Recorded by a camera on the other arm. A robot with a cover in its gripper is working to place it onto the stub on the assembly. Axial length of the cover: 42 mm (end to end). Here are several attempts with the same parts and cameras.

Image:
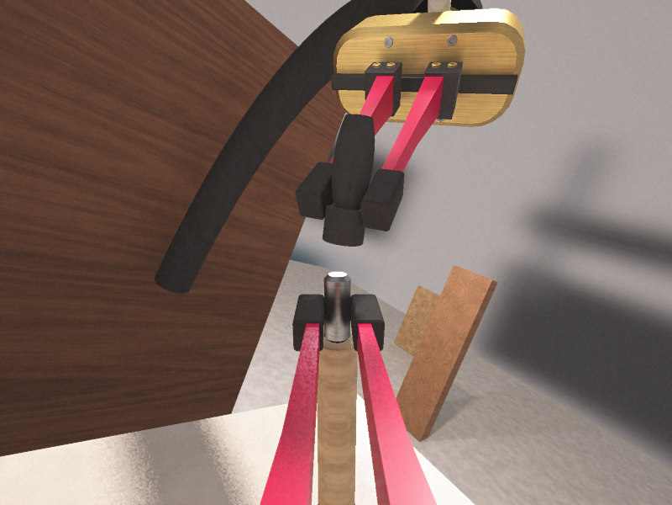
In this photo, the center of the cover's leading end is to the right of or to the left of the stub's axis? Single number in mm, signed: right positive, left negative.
2

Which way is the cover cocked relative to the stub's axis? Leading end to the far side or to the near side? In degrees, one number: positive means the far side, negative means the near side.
2

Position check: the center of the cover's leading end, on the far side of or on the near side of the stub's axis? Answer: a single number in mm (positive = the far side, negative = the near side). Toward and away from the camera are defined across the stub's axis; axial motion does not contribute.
0

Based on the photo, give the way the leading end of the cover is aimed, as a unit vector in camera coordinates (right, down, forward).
[-0.12, 0.96, 0.23]

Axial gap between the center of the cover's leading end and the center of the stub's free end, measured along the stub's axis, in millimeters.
12 mm

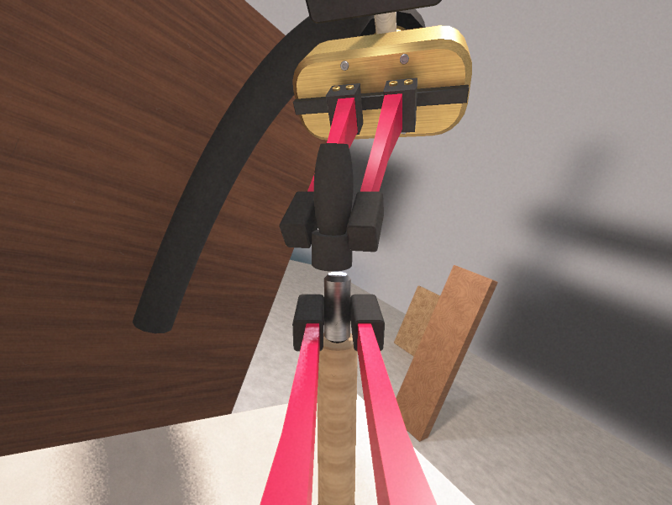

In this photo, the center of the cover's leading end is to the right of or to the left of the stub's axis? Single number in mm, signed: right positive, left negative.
-2

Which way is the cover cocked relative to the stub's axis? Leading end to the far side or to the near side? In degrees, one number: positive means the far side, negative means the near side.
4

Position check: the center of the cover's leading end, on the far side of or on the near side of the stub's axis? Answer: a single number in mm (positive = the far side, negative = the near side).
1

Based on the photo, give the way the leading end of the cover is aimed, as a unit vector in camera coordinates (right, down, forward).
[-0.02, 0.97, 0.25]

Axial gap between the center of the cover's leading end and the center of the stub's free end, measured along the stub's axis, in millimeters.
3 mm

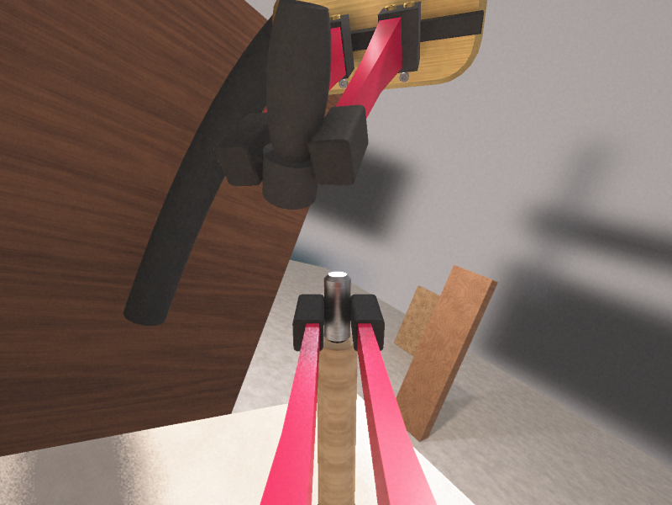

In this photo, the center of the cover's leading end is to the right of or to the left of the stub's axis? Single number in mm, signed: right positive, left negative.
-15

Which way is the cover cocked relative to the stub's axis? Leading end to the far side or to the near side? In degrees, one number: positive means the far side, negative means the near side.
32

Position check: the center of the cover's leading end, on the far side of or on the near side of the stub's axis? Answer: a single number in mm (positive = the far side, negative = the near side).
-22

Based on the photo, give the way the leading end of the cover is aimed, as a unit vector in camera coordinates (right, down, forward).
[-0.15, 0.73, 0.67]

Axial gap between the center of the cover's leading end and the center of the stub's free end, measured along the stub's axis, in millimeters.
29 mm

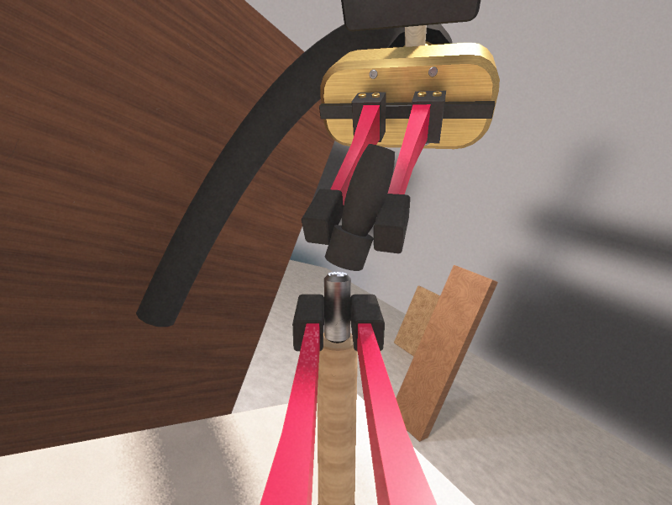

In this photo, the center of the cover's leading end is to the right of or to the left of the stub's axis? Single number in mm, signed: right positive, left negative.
2

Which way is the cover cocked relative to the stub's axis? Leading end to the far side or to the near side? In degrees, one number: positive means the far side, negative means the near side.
4

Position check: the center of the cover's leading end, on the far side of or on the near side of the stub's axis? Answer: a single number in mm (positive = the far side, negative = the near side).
2

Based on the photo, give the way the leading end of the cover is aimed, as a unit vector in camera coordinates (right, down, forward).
[-0.29, 0.92, 0.25]

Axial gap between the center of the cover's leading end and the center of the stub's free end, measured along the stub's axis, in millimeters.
4 mm
